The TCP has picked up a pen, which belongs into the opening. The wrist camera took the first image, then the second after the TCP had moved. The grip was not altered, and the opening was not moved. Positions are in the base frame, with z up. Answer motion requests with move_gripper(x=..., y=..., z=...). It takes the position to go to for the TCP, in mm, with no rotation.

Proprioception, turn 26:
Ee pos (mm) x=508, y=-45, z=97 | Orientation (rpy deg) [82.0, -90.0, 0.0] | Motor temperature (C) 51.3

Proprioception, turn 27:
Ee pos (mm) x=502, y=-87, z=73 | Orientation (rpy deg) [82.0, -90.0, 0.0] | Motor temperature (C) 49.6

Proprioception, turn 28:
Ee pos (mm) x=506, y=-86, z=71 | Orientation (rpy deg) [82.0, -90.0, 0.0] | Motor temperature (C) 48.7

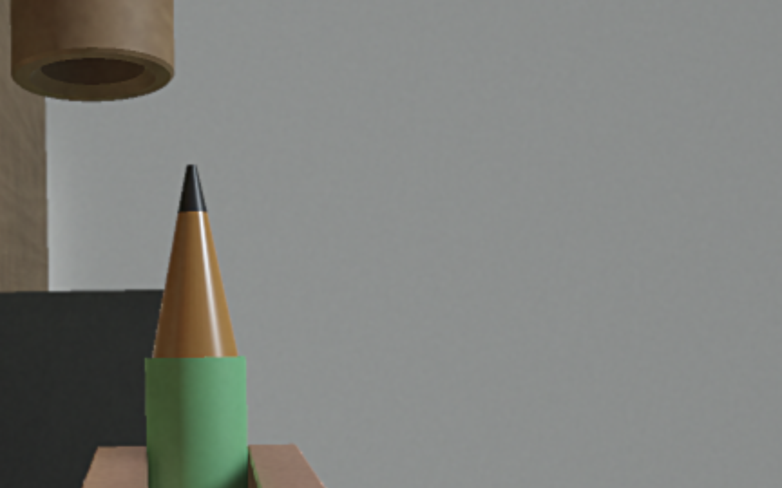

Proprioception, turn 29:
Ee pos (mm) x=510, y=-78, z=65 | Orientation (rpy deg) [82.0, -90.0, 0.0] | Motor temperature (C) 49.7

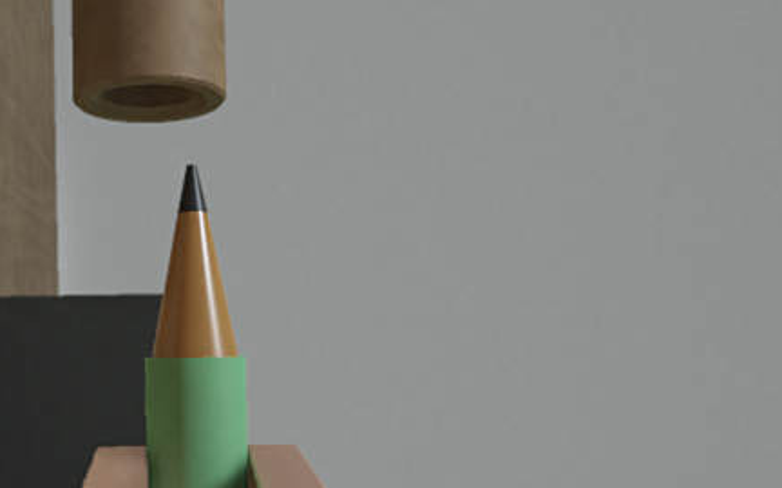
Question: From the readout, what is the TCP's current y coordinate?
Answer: -78 mm
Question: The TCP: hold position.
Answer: move_gripper(x=510, y=-78, z=65)
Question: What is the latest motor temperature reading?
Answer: 49.7 C
